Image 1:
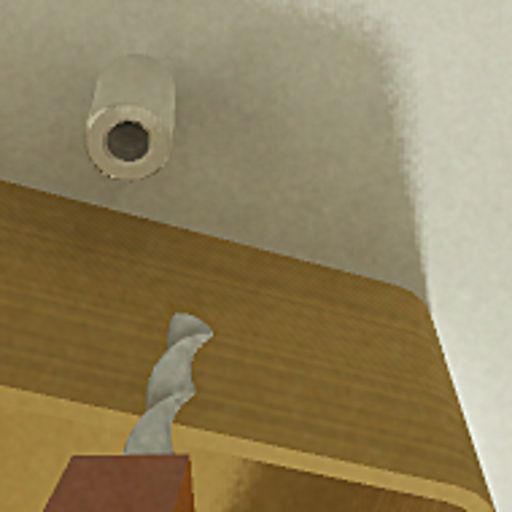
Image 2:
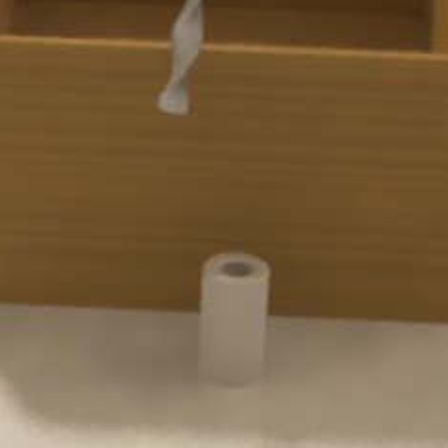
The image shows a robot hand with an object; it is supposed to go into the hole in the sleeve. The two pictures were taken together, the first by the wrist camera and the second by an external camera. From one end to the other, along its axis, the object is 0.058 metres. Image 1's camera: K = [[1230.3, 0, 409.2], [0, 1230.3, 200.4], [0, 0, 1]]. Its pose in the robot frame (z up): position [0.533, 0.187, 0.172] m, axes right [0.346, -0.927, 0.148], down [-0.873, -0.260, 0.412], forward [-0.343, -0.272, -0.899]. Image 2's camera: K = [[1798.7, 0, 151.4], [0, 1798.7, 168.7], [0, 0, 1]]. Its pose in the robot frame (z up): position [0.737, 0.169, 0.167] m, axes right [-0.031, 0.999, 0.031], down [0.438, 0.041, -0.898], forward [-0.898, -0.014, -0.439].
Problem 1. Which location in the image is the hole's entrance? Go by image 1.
(128,143)
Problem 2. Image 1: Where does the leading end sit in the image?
(192,325)
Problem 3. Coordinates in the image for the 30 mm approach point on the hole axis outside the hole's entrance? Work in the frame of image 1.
(112,246)
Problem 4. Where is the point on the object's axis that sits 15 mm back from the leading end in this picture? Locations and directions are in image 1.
(170,392)
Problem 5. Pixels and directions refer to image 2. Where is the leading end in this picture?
(171,109)
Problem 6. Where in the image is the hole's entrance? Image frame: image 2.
(236,267)
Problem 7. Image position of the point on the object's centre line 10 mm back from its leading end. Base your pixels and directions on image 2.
(182,55)
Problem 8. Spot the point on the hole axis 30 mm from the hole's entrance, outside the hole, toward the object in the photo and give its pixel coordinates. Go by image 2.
(245,103)
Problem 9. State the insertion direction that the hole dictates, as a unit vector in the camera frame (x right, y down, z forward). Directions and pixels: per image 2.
[-0.03, 0.90, 0.44]
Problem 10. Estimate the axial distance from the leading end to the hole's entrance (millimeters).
24
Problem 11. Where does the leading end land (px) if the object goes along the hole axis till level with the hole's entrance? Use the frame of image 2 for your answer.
(166,234)
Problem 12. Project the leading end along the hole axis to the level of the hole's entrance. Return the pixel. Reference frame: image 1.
(194,236)
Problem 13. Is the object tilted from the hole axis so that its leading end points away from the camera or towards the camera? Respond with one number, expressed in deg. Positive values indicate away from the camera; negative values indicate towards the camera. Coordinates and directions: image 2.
-1
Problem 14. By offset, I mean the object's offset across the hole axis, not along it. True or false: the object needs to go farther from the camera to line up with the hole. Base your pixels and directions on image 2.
False
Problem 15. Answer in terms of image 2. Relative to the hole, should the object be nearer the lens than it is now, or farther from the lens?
Nearer
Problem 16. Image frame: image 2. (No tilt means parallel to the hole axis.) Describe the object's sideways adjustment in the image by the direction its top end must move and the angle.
Left, 8°
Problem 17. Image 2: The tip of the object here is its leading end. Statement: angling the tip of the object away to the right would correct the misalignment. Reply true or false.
true
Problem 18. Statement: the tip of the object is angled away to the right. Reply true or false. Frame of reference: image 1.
true
